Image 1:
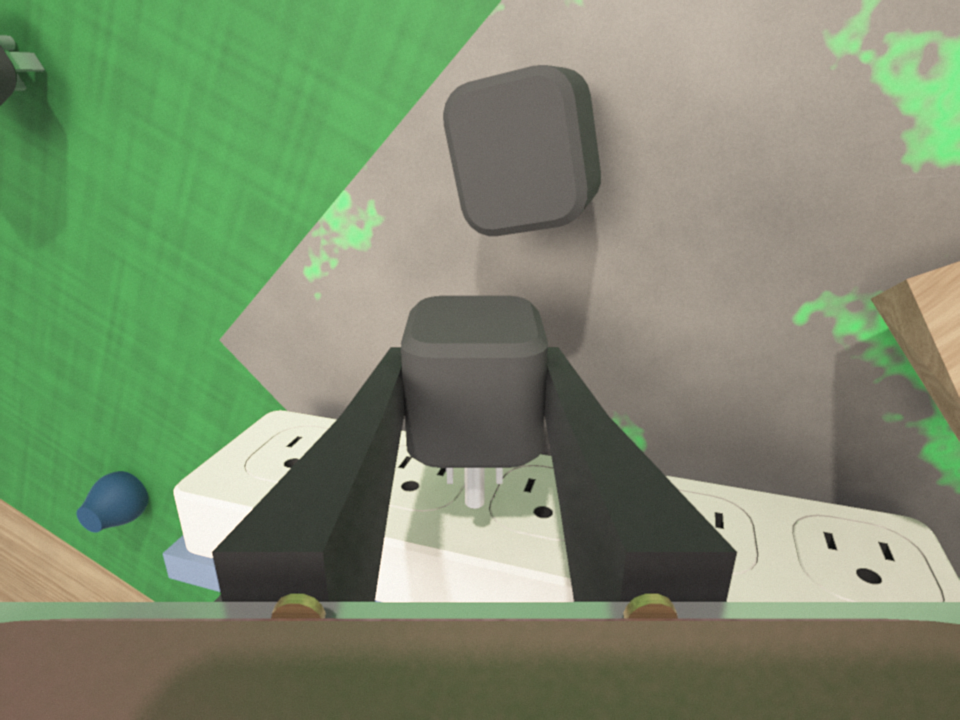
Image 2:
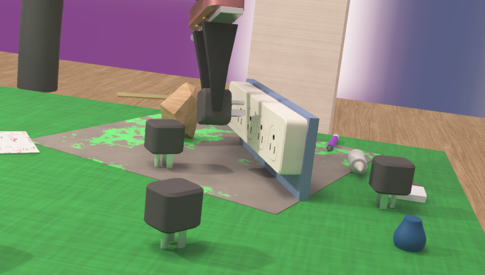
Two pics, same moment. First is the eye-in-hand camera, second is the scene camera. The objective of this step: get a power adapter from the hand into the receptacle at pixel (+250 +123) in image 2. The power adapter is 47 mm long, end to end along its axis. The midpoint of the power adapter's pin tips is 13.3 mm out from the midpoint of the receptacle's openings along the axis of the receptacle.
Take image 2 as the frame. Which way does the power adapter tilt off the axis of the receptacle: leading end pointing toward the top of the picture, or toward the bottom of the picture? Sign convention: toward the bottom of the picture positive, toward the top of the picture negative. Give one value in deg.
0.0
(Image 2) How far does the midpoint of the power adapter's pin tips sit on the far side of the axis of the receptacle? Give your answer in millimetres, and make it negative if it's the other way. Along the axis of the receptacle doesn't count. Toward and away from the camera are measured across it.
-19.1
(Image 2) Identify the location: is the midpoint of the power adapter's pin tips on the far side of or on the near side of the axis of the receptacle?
Near side
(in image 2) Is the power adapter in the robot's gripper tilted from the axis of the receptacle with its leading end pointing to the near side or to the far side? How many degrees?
Far side, 0.1°
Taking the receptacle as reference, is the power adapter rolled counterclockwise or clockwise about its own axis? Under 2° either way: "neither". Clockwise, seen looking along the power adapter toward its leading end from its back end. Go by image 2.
Counterclockwise
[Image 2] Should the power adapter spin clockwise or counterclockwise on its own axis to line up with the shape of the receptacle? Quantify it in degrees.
Clockwise, 17.7°
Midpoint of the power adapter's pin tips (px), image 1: [474, 489]
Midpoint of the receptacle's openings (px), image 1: [547, 499]
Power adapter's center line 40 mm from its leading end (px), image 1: [474, 344]
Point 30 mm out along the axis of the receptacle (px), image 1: [552, 405]
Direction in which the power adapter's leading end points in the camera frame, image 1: [0.00, 0.92, 0.40]
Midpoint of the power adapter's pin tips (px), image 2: [243, 108]
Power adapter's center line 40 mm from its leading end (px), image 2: [206, 106]
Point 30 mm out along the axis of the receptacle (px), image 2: [222, 122]
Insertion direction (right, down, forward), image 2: [0.96, 0.04, 0.28]
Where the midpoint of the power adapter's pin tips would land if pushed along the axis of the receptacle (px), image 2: [256, 109]
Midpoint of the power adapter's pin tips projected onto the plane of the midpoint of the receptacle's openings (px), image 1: [474, 531]
